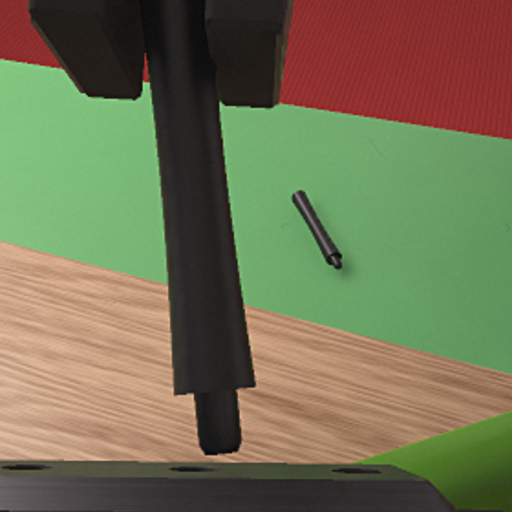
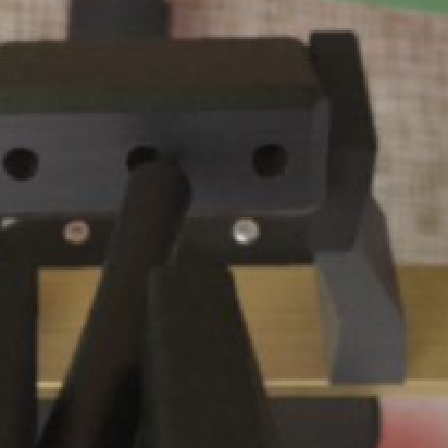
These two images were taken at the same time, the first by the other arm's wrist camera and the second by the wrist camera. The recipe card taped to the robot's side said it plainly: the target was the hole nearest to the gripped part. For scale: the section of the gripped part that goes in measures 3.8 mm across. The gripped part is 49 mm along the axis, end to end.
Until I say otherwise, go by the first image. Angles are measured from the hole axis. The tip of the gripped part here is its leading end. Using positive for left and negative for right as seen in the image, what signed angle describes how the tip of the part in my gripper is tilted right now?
-7°

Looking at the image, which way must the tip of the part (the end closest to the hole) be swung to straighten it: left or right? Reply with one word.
left

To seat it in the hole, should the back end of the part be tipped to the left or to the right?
right

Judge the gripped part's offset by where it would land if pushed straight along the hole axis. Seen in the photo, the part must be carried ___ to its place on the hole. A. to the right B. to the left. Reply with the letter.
B

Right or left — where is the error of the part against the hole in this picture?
Right

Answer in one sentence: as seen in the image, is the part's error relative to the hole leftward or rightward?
Its error is rightward.
